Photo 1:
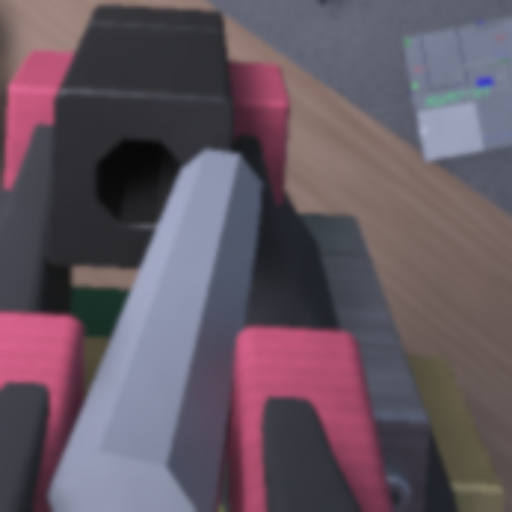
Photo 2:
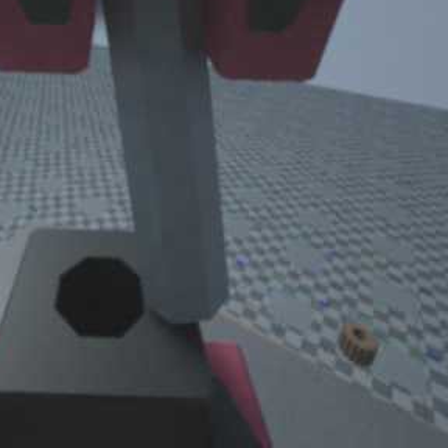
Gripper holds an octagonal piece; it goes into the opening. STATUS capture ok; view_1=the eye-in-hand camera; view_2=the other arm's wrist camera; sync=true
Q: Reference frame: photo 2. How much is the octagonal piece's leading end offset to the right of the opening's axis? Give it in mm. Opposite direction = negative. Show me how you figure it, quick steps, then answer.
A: Tip at [183, 286], opening at [102, 292]
Gap along the axis ≈ 1.1 mm
Pushed straight in, it lands at [182, 294]
Its miss has a component of 80.9 px right
Scale that way ≈ 8.93 px/mm
Offset = 80.9 / 8.93 = 9.1 mm
So: +9.1
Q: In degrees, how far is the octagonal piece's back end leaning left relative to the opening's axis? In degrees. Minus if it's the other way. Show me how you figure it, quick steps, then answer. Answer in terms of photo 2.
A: Tip at [183, 286]
30 mm back along its center line: [152, 19]
If it were straight, that would be at [214, 19]
The difference has a component of 60.2 px left
At about 10.9 px/mm, that's 60.2 / 10.9 = 5.5 mm
Its back end leans asin(5.5 / 30) = 11° that way, so its tip points right
So: +11
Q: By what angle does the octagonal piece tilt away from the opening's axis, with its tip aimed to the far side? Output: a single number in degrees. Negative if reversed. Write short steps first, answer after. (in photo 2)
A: If it were straight, the octagonal piece would be seen about 44° from end-on
It's seen about 48° from end-on
Its back end leans 48 - 44 = 4° to the far side, so its tip points to the near side
So: -4
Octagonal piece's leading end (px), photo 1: [219, 193]
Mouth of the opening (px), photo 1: [139, 183]
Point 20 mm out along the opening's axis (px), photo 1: [119, 325]
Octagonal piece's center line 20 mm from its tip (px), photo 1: [188, 310]
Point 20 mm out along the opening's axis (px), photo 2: [107, 131]
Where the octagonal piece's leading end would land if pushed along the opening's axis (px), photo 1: [219, 187]
